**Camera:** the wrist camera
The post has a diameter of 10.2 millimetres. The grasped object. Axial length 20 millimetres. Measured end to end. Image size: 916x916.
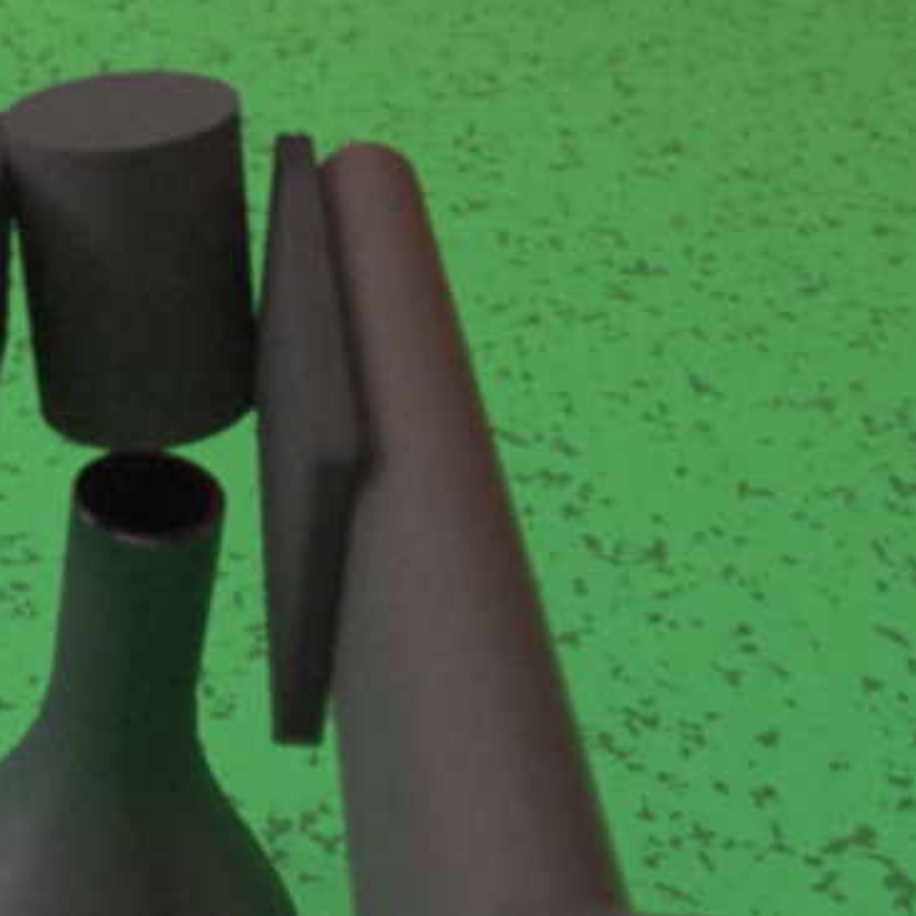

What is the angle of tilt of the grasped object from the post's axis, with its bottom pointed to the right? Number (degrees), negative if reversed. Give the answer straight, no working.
12
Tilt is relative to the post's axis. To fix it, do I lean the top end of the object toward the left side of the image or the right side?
Right side
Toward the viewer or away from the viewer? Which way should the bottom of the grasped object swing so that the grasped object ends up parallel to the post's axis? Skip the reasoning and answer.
away
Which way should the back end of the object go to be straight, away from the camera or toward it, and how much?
Toward the camera, 6 degrees.
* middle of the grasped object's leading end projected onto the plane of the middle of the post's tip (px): (144, 442)
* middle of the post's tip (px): (149, 492)
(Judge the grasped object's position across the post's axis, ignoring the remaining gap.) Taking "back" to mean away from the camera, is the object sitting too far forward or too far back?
too far back
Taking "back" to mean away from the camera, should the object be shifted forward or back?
forward
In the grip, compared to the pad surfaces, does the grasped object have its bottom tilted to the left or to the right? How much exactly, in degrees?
9° right
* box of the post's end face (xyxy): [71, 446, 227, 542]
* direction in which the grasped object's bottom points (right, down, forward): [0.09, 0.91, 0.40]
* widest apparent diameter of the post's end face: 157 px
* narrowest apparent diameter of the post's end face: 95 px
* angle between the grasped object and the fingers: 90°
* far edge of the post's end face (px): (155, 447)
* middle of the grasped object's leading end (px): (150, 398)
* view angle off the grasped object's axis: 62°
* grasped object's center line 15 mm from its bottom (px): (128, 188)
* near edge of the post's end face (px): (143, 541)
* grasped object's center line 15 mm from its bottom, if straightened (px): (176, 200)
